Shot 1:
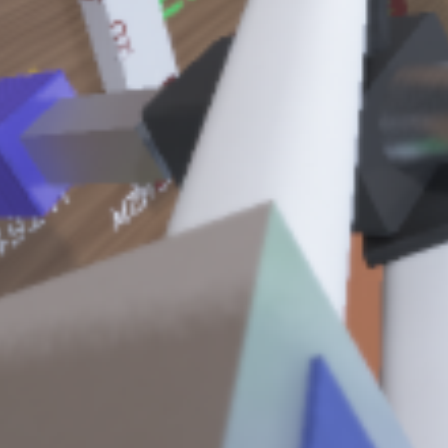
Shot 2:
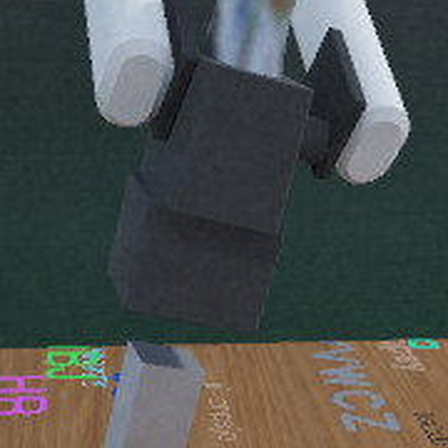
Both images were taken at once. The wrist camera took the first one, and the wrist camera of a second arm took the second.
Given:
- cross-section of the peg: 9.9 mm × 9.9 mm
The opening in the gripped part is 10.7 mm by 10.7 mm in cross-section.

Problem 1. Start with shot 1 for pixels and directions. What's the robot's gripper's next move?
Turn the gripped part 3.6 deg counterclockwise, as seen from its rear end. Then slide it straight on.
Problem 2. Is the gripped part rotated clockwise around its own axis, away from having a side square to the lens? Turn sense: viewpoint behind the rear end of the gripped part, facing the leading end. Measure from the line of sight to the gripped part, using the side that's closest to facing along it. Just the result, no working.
no
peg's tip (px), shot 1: x=171, y=132
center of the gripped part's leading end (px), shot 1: x=212, y=129
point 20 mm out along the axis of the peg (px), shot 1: x=270, y=124
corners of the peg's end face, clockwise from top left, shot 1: x=174, y=84, x=205, y=136, x=167, y=181, x=134, y=127
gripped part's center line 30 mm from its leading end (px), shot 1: x=382, y=117
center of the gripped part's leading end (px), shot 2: x=179, y=302
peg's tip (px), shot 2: x=166, y=356
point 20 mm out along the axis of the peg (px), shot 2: x=198, y=229
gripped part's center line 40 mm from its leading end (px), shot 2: x=249, y=25
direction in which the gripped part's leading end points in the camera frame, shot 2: [-0.27, 0.89, 0.38]
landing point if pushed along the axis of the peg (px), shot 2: x=166, y=356
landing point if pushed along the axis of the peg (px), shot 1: x=171, y=132
